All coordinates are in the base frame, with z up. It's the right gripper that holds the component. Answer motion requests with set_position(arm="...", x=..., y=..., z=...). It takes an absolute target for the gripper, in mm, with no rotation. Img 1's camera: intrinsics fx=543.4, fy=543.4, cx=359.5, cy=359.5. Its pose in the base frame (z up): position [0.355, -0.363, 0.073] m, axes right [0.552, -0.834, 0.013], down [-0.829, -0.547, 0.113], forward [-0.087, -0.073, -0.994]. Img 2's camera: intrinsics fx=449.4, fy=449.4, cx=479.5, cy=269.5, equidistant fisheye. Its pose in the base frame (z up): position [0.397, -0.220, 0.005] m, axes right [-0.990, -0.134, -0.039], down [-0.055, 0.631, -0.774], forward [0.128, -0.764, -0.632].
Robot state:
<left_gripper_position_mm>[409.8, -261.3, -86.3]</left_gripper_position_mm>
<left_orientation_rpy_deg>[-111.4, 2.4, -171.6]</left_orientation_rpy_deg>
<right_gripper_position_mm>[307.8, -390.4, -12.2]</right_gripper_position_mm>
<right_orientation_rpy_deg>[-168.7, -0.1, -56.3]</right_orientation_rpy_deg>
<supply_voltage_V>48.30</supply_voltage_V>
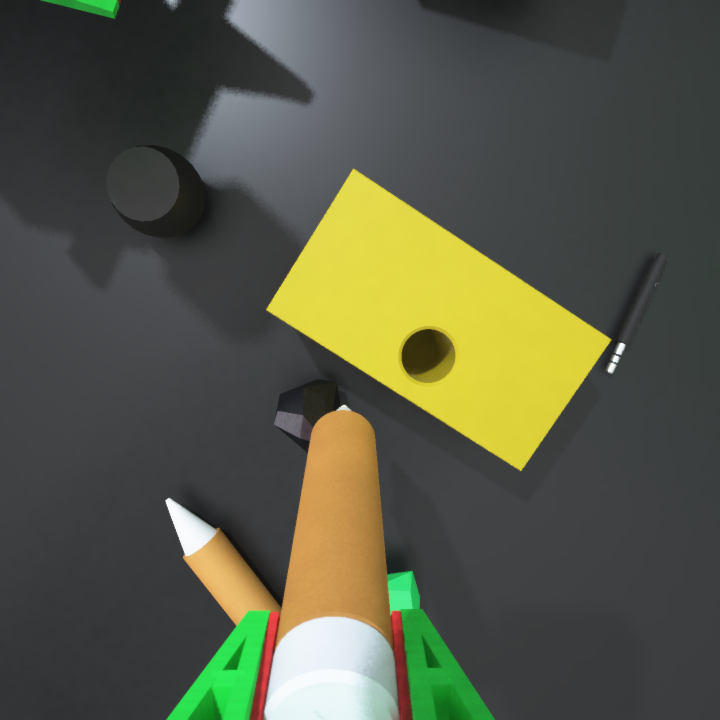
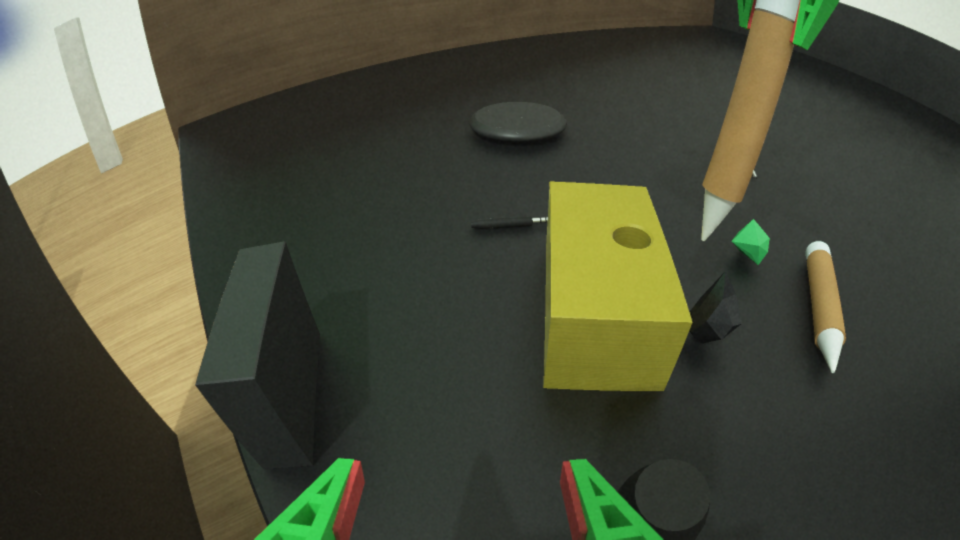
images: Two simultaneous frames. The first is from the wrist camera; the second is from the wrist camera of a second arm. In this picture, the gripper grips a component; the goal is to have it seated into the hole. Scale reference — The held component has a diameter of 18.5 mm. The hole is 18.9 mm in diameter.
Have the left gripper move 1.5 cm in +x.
set_position(arm="left", x=424.8, y=-261.3, z=-86.3)
